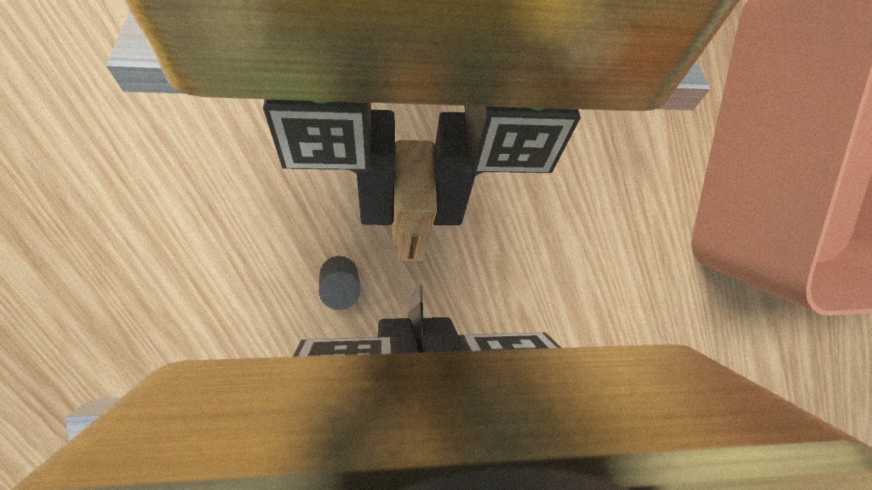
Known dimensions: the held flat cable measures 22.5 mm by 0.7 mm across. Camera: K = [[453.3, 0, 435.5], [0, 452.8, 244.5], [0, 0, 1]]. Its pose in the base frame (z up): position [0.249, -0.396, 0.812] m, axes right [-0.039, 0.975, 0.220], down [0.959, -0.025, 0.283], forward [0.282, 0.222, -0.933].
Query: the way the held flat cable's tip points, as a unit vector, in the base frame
[-0.85, 0.05, -0.52]
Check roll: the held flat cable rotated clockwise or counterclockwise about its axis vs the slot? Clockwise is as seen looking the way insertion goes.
clockwise
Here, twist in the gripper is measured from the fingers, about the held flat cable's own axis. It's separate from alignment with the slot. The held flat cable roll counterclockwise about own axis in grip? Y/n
no
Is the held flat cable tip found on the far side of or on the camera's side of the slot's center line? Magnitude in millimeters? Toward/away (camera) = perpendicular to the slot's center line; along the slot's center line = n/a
far side, 1.0 mm
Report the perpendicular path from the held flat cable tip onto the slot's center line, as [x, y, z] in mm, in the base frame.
[-0.5, -0.3, 0.8]
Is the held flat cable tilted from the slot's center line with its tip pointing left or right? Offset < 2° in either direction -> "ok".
ok
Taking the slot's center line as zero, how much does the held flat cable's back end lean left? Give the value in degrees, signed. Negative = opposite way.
0
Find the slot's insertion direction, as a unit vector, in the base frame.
[-0.85, 0.05, -0.52]
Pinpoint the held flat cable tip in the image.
(414, 292)
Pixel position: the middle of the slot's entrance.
(412, 249)
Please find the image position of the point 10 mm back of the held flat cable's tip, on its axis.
(414, 331)
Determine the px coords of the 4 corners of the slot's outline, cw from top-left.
(412, 236), (419, 236), (413, 259), (407, 259)
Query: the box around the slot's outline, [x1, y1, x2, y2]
[407, 236, 419, 259]
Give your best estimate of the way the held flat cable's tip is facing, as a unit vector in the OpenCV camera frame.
[-0.03, -0.96, 0.26]
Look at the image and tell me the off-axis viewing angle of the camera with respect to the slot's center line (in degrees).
75°
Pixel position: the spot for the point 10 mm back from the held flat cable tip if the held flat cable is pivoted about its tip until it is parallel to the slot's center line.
(414, 331)
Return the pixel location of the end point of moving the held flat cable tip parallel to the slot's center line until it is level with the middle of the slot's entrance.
(413, 250)
